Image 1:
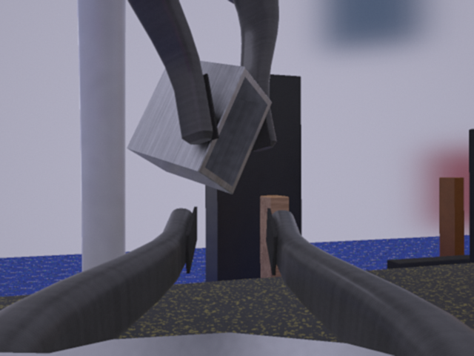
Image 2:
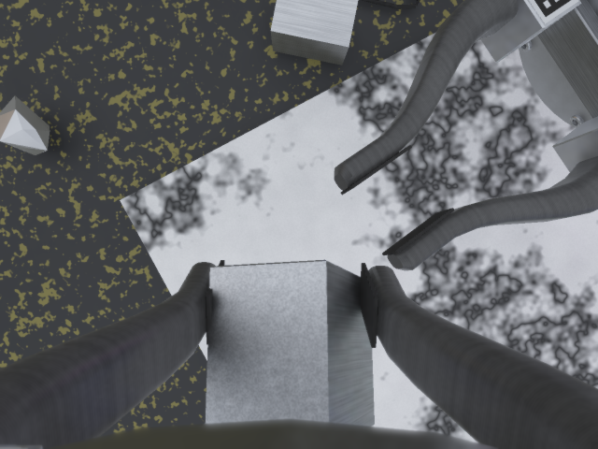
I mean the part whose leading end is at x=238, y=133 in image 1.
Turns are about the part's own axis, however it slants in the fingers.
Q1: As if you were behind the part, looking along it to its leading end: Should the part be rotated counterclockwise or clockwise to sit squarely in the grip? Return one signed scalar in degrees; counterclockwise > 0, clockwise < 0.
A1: -20

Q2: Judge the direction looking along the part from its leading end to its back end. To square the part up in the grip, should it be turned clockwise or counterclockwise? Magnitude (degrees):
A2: Counterclockwise, 20°

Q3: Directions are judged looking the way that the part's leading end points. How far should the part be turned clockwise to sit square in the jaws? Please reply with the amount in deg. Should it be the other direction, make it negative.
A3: +20

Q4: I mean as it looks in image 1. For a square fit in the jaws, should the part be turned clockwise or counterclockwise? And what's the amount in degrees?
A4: Counterclockwise, 20°
